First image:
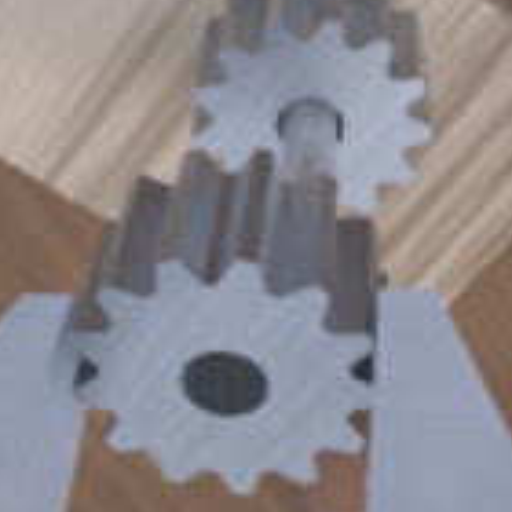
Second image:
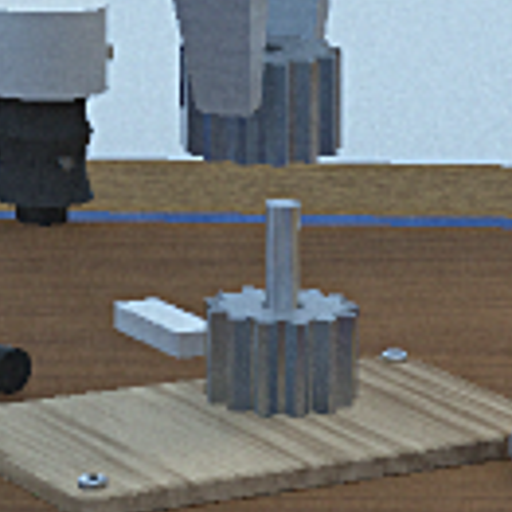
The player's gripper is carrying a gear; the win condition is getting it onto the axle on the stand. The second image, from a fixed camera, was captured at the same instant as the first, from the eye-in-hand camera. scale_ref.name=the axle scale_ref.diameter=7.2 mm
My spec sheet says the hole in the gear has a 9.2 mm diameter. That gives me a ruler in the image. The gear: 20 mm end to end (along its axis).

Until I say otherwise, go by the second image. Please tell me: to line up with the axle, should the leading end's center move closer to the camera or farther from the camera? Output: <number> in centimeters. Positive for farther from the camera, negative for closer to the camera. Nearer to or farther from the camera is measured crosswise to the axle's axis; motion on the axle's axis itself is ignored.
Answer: 0.6
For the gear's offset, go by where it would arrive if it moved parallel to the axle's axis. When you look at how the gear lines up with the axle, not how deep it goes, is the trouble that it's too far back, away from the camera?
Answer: No
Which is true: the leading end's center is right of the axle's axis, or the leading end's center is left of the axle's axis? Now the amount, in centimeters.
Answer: 0.5 cm left
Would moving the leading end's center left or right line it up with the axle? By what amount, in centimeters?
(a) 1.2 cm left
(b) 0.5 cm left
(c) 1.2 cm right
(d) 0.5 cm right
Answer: d
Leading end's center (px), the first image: (242, 267)
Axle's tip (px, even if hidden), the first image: (306, 219)
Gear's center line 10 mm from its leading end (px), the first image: (233, 323)
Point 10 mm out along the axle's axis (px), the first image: (304, 270)
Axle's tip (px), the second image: (283, 203)
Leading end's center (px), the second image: (261, 148)
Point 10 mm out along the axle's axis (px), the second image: (283, 153)
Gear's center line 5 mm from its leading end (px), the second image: (261, 123)
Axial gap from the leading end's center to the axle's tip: 1.2 cm
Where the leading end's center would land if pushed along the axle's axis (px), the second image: (261, 208)
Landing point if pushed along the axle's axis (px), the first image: (248, 205)
